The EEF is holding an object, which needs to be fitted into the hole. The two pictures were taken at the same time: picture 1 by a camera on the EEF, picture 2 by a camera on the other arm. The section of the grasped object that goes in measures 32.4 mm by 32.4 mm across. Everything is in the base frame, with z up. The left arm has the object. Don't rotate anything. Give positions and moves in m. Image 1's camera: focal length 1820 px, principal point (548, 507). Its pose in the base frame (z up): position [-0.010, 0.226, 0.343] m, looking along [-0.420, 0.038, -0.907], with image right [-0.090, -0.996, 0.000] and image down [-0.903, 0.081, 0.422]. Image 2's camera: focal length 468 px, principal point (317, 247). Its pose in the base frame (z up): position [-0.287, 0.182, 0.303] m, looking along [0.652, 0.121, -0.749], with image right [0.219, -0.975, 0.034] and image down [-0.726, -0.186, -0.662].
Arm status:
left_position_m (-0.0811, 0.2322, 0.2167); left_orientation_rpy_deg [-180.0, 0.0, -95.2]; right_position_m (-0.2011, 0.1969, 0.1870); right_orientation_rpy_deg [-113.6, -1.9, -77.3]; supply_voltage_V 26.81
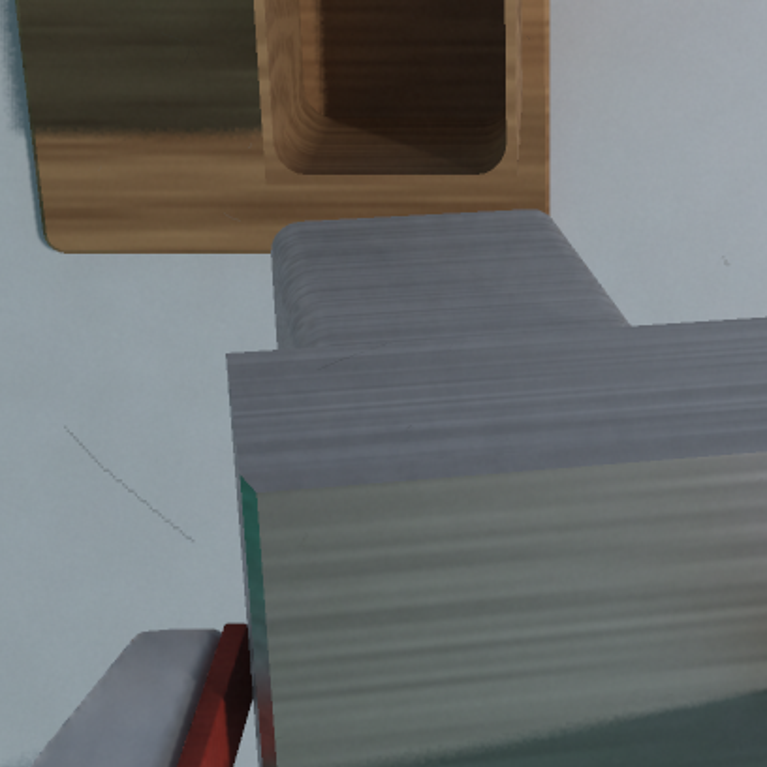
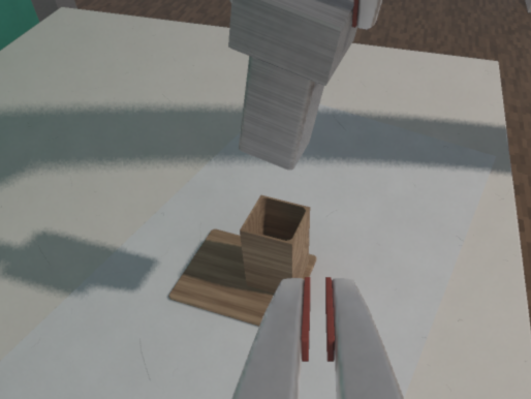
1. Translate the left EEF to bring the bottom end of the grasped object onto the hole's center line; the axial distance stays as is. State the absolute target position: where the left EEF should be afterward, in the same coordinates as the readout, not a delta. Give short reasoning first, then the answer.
Now at (-0.0811, 0.2322, 0.2167)
Move by (0.0189, 0.0079, 0.0000)
x: -0.0811 + 0.0189 = -0.0622
y: 0.2322 + 0.0079 = 0.2401
z: 0.2167 + 0.0000 = 0.2167
Answer: (-0.0622, 0.2401, 0.2167)

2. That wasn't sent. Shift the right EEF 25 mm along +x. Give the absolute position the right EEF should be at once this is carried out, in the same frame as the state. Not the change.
(-0.1761, 0.1969, 0.1870)
